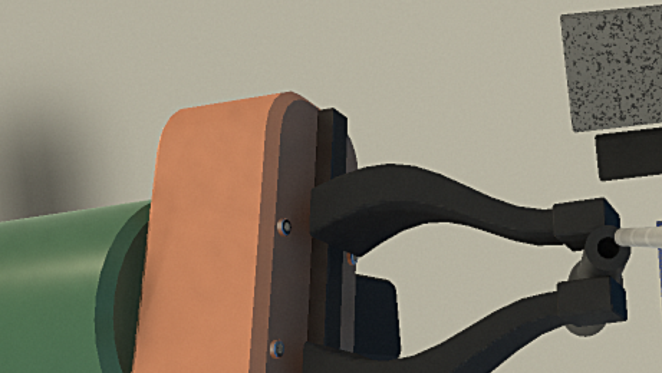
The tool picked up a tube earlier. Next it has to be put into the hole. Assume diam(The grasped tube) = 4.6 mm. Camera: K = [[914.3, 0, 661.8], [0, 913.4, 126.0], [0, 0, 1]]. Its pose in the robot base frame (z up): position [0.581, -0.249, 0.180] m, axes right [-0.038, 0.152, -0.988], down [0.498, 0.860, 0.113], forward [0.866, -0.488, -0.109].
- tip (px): [623, 237]
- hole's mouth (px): [608, 247]
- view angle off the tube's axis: 9.5°
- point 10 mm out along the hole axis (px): [611, 238]
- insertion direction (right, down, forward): [-0.14, 0.37, 0.92]
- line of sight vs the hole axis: 15.3°
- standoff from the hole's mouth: 12.1 mm
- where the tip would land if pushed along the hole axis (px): [618, 248]
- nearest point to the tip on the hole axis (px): [612, 236]
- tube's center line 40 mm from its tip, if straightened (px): [642, 189]
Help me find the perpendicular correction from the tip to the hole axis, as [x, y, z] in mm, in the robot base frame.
[-0.3, -0.5, 2.7]
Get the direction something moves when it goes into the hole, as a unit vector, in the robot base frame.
[0.99, -0.15, 0.08]
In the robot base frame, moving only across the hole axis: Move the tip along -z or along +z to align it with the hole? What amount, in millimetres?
+z, 2.7 mm
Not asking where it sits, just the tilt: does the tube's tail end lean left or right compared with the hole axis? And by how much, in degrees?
right, 8.6°
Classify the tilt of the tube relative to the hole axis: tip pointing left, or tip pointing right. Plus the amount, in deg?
left, 8.6°
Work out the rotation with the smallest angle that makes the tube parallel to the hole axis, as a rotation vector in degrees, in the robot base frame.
[-1, 2, 15]
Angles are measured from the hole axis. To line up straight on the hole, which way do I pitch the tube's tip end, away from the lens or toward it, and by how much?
Toward the lens, 12.9°
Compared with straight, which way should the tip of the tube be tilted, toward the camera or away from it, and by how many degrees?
Toward the camera, 12.9°
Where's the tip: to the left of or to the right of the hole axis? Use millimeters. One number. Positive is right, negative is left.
2.6
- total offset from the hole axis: 2.7 mm
